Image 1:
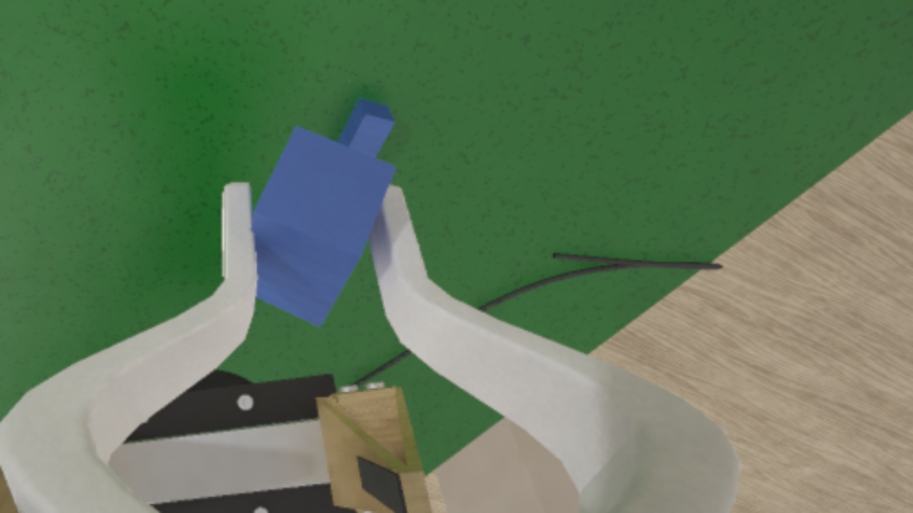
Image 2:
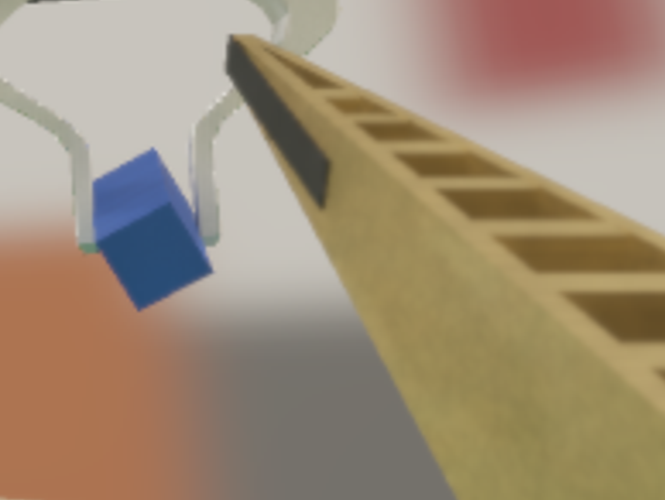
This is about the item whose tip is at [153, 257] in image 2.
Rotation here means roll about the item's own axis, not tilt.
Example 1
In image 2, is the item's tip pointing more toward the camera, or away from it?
toward
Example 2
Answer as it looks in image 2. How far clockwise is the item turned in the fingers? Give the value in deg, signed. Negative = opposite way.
-26
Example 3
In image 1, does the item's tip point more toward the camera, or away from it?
away
